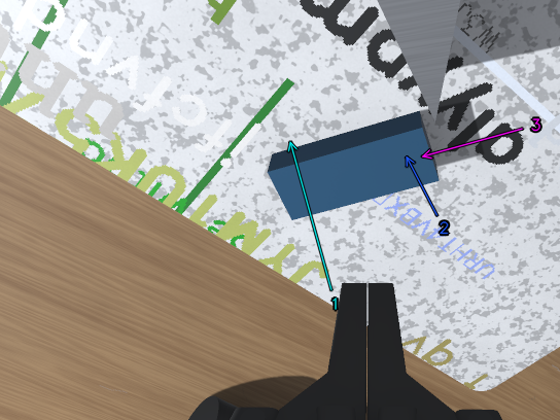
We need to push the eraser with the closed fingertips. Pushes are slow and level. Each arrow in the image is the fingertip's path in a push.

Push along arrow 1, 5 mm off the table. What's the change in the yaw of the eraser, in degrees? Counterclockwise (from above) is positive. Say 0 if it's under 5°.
-55
